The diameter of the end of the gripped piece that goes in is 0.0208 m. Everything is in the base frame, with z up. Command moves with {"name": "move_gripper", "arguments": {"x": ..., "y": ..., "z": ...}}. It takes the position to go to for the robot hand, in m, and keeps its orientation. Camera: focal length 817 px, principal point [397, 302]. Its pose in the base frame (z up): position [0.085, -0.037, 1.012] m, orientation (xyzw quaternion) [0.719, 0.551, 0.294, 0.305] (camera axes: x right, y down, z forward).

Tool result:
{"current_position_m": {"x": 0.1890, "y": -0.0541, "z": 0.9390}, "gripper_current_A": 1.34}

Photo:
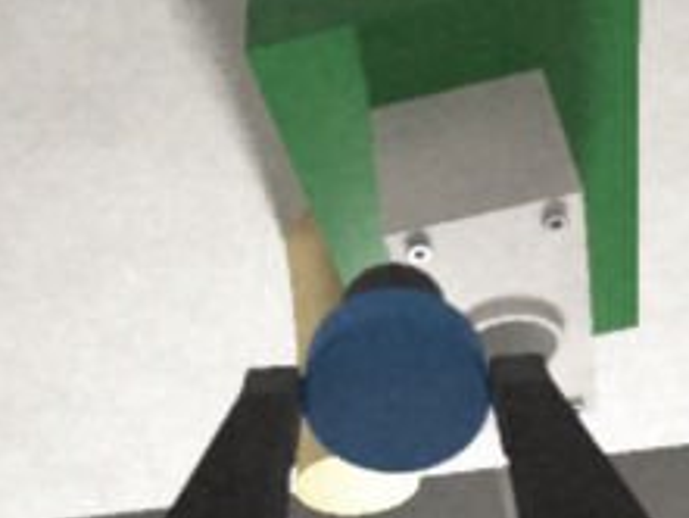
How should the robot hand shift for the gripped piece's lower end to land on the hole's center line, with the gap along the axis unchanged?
{"name": "move_gripper", "arguments": {"x": 0.2179, "y": -0.0354, "z": 0.9390}}
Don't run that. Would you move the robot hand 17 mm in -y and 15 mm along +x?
{"name": "move_gripper", "arguments": {"x": 0.2040, "y": -0.0711, "z": 0.9390}}
